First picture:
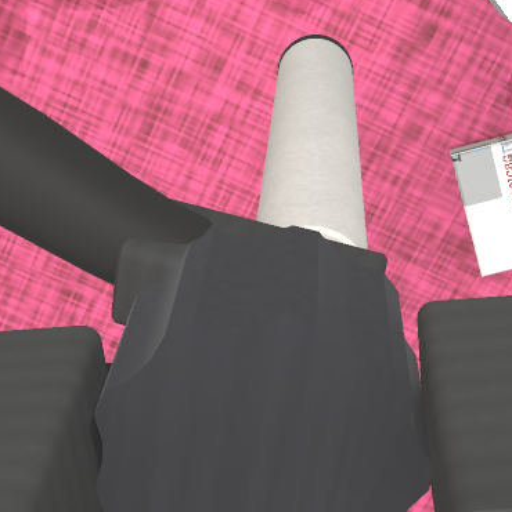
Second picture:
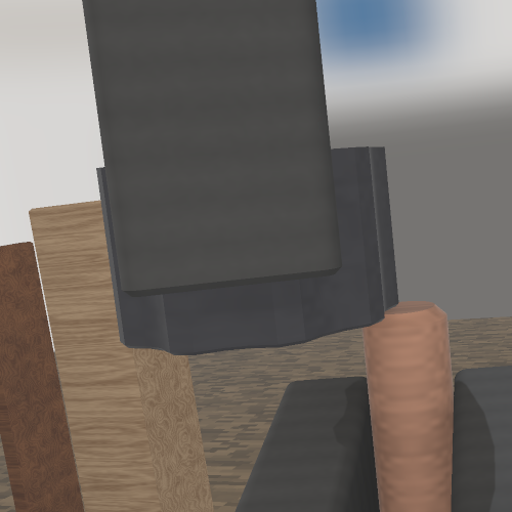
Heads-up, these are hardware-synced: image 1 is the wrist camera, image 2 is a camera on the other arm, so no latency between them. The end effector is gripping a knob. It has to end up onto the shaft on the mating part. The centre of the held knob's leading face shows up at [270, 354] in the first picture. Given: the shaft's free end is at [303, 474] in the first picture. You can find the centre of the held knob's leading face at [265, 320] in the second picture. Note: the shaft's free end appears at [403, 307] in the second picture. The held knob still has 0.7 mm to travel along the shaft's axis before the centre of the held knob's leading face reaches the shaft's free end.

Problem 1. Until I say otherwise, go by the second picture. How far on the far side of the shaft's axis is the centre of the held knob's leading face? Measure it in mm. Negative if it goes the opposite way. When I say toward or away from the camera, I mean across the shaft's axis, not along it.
-2.4
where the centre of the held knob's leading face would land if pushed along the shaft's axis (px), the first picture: [270, 349]
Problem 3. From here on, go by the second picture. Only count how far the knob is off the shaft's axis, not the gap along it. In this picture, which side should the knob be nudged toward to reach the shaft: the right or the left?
It should be nudged toward the right.
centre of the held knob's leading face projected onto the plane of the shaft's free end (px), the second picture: [266, 327]
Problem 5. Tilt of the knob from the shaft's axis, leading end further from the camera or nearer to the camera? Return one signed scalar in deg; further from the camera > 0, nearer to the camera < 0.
0
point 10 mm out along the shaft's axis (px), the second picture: [394, 207]
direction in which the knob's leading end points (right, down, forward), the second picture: [0.08, 0.99, 0.13]
